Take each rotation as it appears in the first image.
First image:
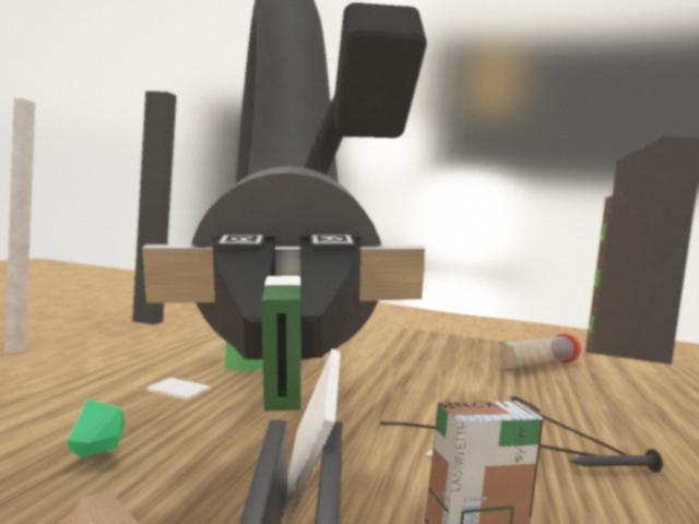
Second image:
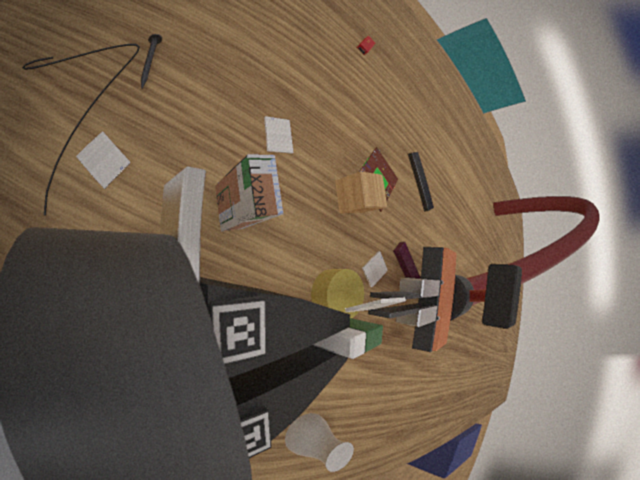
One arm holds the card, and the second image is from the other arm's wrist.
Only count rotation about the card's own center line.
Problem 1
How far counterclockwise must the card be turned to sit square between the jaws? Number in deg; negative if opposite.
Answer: 21
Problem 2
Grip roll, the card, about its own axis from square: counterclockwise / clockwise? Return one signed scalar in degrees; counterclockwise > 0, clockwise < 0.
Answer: -21
